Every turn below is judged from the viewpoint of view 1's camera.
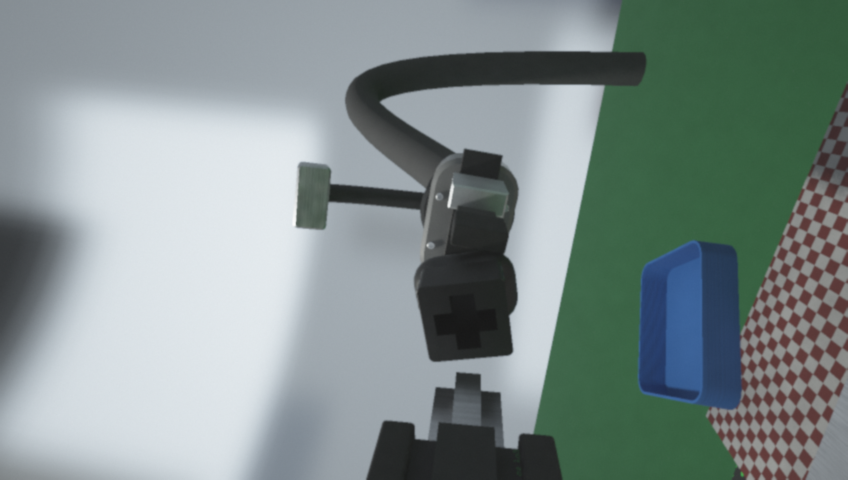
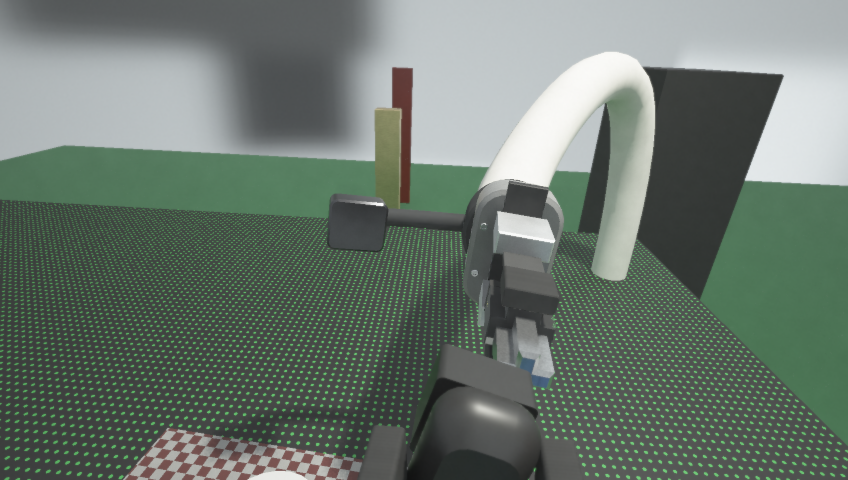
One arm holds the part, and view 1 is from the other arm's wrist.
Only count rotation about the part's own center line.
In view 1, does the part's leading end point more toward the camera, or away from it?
Toward

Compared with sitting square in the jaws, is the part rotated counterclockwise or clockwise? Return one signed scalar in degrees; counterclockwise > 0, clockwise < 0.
19

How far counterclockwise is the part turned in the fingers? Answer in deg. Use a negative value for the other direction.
19
